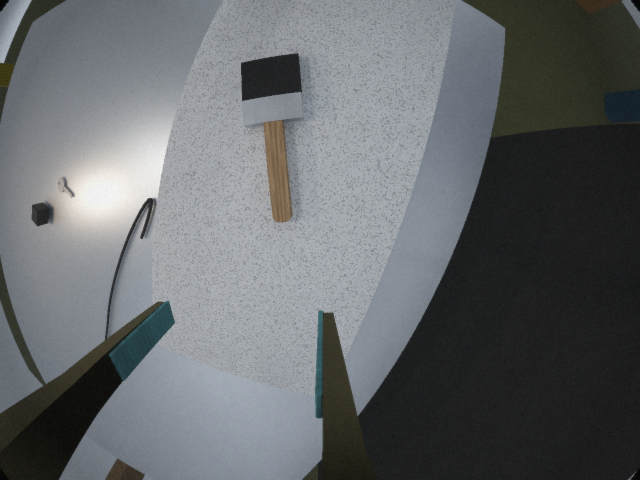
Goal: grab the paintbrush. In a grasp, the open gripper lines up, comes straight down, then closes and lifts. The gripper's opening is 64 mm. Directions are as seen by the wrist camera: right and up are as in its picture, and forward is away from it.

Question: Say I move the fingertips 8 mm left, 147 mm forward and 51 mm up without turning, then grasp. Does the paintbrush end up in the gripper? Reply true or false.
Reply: true

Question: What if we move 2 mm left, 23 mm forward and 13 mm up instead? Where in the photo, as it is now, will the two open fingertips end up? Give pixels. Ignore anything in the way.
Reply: [191, 276] and [314, 280]

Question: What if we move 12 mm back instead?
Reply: [157, 319] and [318, 334]

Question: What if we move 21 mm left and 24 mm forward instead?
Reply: [166, 296] and [275, 305]

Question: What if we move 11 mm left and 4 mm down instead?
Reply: [155, 317] and [290, 331]
